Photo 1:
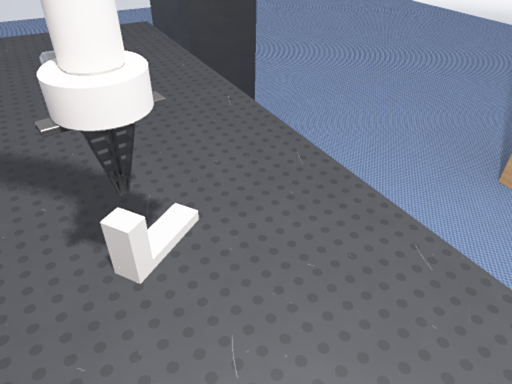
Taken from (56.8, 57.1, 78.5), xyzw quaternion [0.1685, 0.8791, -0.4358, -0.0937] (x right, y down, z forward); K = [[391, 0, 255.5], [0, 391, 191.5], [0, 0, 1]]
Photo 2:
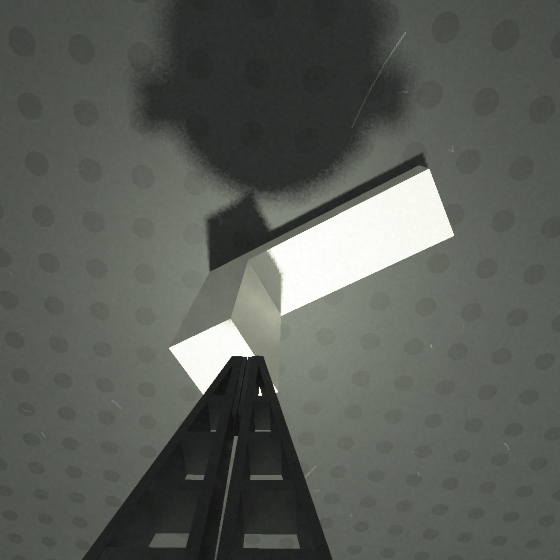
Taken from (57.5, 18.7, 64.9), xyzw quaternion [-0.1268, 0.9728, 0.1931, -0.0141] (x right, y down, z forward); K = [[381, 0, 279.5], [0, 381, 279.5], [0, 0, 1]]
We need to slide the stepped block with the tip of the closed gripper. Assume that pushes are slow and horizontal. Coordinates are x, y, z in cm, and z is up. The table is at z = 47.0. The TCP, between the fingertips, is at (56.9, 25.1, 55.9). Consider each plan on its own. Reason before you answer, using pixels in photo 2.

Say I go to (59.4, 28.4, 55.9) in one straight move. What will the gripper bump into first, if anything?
Path of the gripper's tip: (248, 365) to (145, 432)
Height above the table: 8.9 cm to 8.9 cm
Nothing is in the way.
Answer: Nothing

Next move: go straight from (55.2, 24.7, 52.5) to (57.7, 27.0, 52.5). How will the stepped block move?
Center of mass: (284, 287)
Path: (305, 311) to (226, 348)
The line of the push goes through the center of mass.
That leaves almost no lever to turn it.
Answer: It slides along with almost no turn.

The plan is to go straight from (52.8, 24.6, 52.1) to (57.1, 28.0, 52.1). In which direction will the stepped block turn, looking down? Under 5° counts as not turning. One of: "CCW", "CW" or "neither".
Center of mass: (284, 287)
Path: (366, 320) to (236, 367)
Looking along the push, its line passes 1.4 cm left of the center of mass.
Pushing on the left turns it clockwise.
Answer: CW
